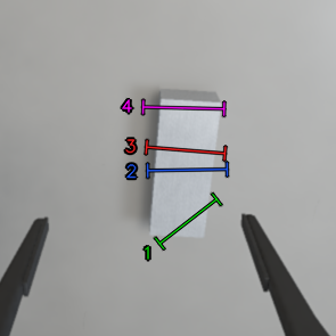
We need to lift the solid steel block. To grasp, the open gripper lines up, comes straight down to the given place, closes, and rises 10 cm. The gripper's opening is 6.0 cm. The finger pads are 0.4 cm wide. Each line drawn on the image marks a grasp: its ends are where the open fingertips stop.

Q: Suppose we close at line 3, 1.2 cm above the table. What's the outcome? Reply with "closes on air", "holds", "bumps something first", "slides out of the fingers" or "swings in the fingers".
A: holds
